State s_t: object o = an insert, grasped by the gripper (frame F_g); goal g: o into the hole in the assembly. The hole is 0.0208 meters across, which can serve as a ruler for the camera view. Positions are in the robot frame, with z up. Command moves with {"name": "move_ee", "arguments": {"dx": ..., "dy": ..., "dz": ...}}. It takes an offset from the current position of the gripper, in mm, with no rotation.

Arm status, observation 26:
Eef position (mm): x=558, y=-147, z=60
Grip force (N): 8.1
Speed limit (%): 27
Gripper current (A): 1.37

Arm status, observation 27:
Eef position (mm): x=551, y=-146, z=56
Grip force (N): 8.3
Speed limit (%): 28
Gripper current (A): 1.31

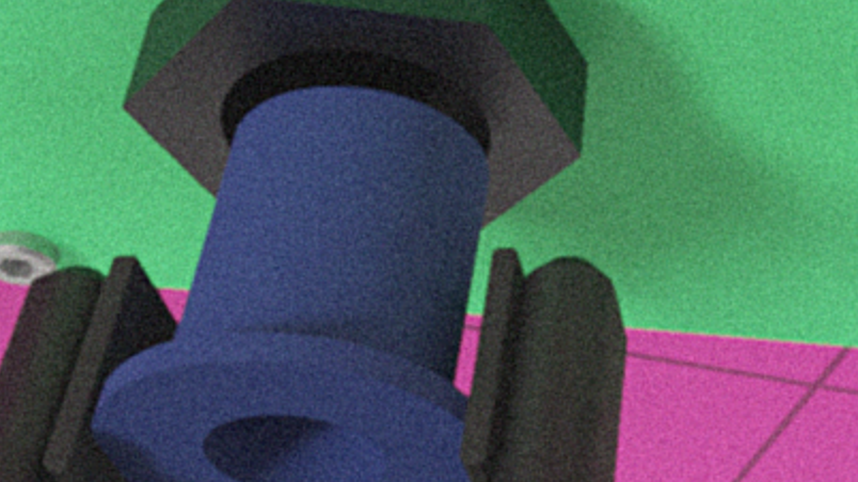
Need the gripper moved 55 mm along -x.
{"name": "move_ee", "arguments": {"dx": -55, "dy": 0, "dz": 0}}
